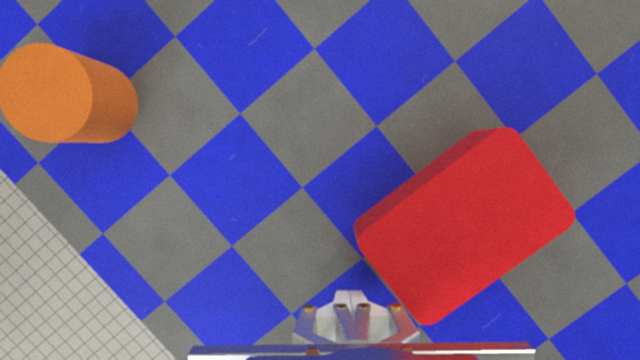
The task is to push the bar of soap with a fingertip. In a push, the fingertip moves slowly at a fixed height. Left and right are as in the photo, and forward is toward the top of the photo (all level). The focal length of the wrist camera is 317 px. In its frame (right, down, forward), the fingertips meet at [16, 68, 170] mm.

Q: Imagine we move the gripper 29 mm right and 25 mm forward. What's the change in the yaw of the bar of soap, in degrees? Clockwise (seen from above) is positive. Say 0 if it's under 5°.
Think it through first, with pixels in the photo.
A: The push goes from [349, 305] to [405, 261].
In the photo, it goes mostly right.
The center of mass is at [454, 223].
The push's line passes through the center of mass.
Pushing right, through the center of mass, slides it with almost no turn.
Answer: 0

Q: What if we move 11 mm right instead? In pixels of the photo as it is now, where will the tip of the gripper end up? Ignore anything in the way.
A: [369, 306]
